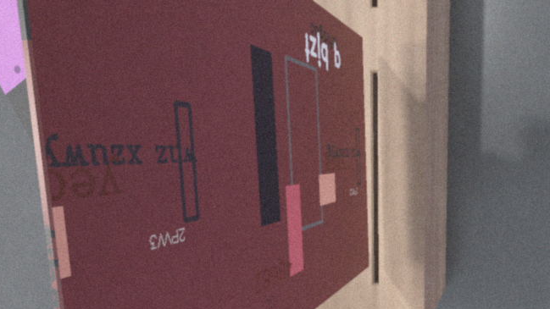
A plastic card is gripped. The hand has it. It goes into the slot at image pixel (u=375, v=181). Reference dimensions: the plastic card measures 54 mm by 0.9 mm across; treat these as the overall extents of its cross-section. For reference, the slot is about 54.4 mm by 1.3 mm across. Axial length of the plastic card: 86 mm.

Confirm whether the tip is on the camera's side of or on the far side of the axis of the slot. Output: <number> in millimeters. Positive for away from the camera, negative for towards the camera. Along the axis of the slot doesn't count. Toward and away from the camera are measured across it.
-1
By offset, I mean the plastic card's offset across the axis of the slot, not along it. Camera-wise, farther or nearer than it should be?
Nearer
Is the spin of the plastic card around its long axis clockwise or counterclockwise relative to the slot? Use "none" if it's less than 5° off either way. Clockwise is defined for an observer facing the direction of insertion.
none
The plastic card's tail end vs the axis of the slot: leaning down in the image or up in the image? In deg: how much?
0°
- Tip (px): (364, 155)
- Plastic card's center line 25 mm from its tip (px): (327, 156)
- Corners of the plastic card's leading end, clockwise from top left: (359, 44), (362, 43), (369, 260), (365, 260)
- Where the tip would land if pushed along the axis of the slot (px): (374, 155)
